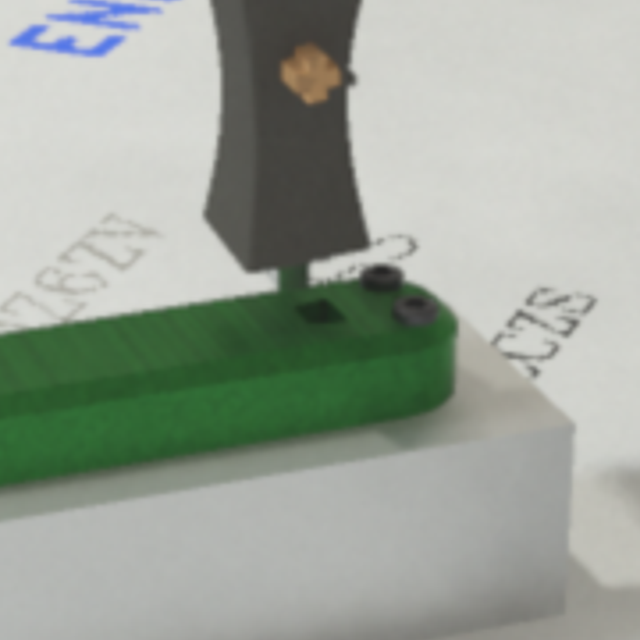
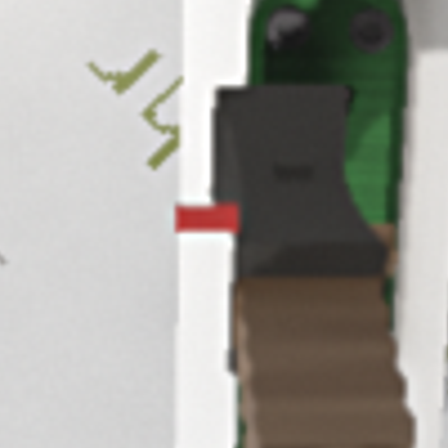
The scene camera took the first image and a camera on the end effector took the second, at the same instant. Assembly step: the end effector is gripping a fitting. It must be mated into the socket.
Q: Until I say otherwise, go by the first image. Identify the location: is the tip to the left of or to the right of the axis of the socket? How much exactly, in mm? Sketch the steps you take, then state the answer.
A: Tip at (286, 280), socket at (319, 312)
Gap along the axis ≈ 1.4 mm
Pushed straight in, it lands at (286, 293)
Its miss has a component of 33.1 px to the left
Scale that way ≈ 10.59 px/mm
Offset = 33.1 / 10.59 = 3.1 mm
Answer: 3.1 mm left
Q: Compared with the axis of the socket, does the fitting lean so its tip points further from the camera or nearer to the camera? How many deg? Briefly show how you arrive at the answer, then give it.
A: If it were straight, the fitting would be seen about 66° from end-on
It's seen about 60° from end-on
Its rear end leans 66 - 60 = 6° nearer to the camera, so its tip points further from the camera
Answer: 6 deg further
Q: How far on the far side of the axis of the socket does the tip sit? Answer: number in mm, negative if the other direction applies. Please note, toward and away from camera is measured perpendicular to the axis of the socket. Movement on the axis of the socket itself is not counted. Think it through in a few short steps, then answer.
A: The first image: tip at (286, 280), socket at (319, 312)
The second image: tip at (273, 119), socket at (326, 102)
Let g be the gap along the axis, d the offset away from the first image's camera, and s the offset to the right in the first image
s ≈ -3.1 mm
In the first image it looks 3.0 mm out along the axis: 0.91 g + 0.41 d = 3.0
In the second image it looks -5.2 mm across the axis (right is positive): -0.89 d + 0.45 s = -5.2
Solving: g = 1.4 mm, d = 4.3 mm
Answer: 4.3
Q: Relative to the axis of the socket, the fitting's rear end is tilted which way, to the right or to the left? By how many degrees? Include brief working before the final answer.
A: Tip at (286, 280)
20 mm back along its center line: (283, 89)
If it were straight, that would be at (288, 81)
The difference has a component of 4.5 px to the left
At about 10.91 px/mm, that's 4.5 / 10.91 = 0.4 mm
Its rear end leans asin(0.4 / 20) = 1° that way, so its tip points to the right
Answer: 1 deg left
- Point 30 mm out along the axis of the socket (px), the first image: (324, 6)
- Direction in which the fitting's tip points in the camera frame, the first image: [0.05, 0.83, 0.55]
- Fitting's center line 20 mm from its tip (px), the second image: (292, 223)
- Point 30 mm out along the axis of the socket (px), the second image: (334, 245)
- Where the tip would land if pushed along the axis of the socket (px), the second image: (273, 113)
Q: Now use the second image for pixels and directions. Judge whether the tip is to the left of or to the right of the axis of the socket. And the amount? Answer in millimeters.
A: 5.2 mm left
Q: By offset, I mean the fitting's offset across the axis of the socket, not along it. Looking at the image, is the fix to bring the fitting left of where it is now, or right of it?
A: The fix is to bring it right.
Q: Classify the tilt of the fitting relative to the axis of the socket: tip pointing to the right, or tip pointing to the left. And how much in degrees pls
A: 5 deg left
